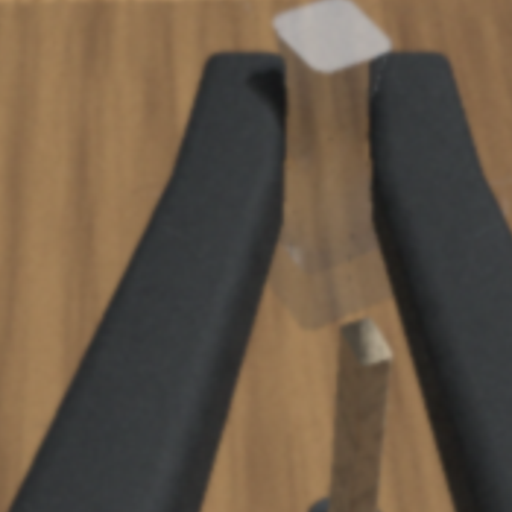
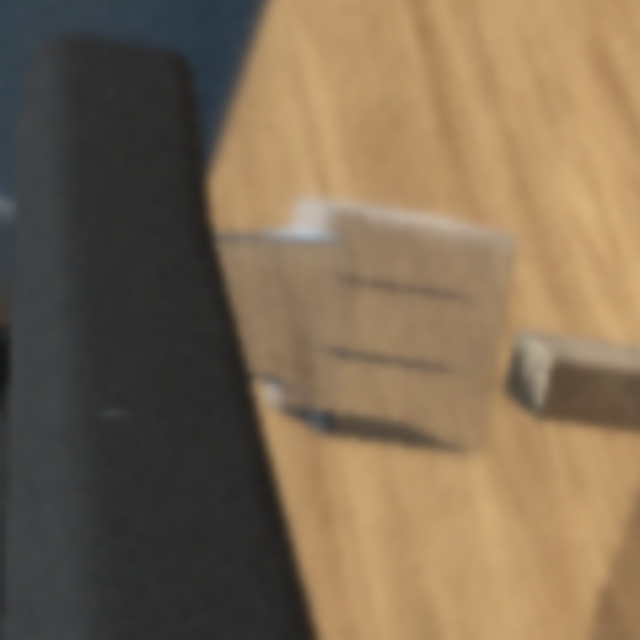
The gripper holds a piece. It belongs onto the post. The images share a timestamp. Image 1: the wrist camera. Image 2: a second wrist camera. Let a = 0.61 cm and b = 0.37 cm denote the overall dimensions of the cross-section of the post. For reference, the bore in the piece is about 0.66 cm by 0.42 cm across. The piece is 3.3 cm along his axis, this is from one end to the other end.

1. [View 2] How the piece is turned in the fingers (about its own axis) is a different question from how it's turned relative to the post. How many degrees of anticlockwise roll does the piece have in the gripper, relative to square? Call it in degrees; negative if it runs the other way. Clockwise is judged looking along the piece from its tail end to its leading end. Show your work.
Across its leading end, its midline runs from [443, 439] to [479, 227]
Square in the fingers, that would run from [429, 416] to [494, 246]
So it's rolled about 31° anticlockwise
Final answer: 31
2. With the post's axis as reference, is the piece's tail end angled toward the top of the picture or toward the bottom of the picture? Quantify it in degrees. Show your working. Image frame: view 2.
Leading end at [461, 333]
10 mm back along its center line: [292, 310]
If it were straight, that would be at [292, 310]
The difference has a component of 0.0 px toward the top of the picture
At about 17.71 px/mm, that's 0.0 / 17.71 = 0.0 mm
Its tail end leans asin(0.0 / 10) = 0° that way
Final answer: 0 degrees
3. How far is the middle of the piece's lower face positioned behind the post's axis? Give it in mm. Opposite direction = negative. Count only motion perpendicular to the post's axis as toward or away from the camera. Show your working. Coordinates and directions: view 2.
View 2: leading end at [461, 333], post at [527, 373]
View 1: leading end at [319, 271], post at [365, 341]
Let g be the gap along the axis, d the offset away from view 2's camera, and s the offset downward in view 2
s ≈ -1.7 mm
In view 2 it looks 4.0 mm out along the axis: 0.94 g + 0.35 d = 4.0
In view 1 it looks -5.7 mm across the axis (right is positive): -0.64 d - 0.77 s = -5.7
Solving: g = 0.2 mm, d = 11.0 mm
Final answer: 11.0
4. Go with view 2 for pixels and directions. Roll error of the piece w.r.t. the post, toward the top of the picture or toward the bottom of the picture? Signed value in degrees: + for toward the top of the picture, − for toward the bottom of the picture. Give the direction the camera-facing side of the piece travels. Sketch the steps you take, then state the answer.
Across its leading end, its midline runs from [443, 439] to [479, 227]
Matched to the post, that would run from [439, 436] to [483, 229]
So it's rolled about 7° toward the top of the picture
Final answer: 7
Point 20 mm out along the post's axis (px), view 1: [376, 203]
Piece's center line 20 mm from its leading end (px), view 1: [326, 134]
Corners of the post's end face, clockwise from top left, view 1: [338, 325], [369, 316], [394, 356], [361, 366]
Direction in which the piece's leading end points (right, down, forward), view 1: [-0.04, 0.76, 0.65]
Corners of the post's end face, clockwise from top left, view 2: [516, 326], [552, 354], [537, 422], [502, 392]
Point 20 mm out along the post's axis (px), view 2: [164, 323]
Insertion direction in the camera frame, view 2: [0.97, 0.14, 0.21]
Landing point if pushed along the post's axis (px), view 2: [463, 334]
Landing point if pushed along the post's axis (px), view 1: [319, 272]
